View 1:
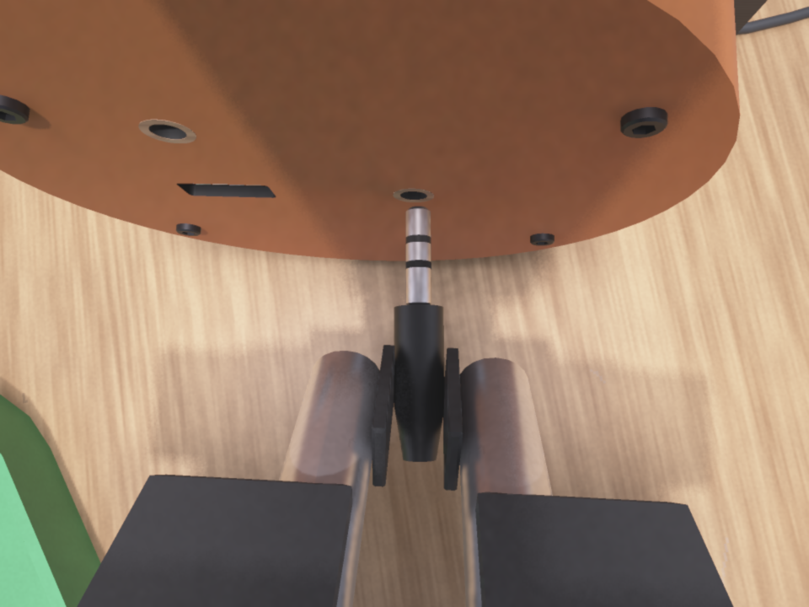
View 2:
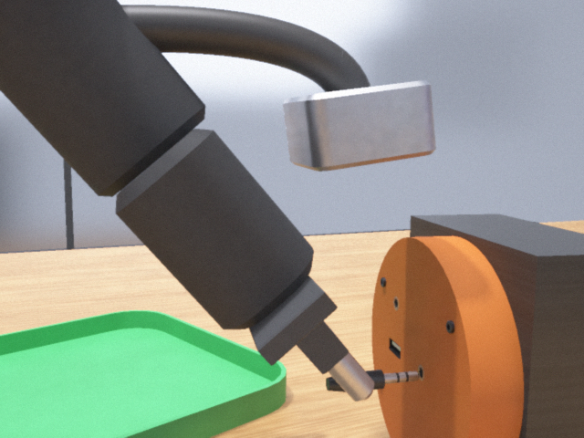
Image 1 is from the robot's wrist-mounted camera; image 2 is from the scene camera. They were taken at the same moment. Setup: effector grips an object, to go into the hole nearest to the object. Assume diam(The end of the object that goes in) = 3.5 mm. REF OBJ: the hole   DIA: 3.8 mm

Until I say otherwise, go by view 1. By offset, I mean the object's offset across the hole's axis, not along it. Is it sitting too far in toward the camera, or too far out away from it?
Too far out away from it

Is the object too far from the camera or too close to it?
Too far from the camera, by 1 mm.

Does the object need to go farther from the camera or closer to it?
Closer to the camera, by 1 mm.

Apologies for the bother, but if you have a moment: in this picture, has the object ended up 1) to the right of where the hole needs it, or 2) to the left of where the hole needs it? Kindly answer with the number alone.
1

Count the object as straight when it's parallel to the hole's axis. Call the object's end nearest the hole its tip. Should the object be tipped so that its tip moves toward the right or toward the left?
Its tip should move toward the right.

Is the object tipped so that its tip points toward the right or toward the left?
Its tip points toward the left.

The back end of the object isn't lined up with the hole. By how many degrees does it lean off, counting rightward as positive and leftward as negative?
+2°
